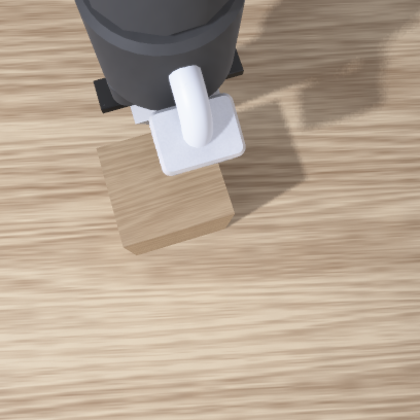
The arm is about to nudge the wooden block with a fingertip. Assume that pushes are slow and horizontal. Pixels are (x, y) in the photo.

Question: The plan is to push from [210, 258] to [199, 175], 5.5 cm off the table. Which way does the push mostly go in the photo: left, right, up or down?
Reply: up

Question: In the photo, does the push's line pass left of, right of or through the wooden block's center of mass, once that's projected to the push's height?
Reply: Right of it

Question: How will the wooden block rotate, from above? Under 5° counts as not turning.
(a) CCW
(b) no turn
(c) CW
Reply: a
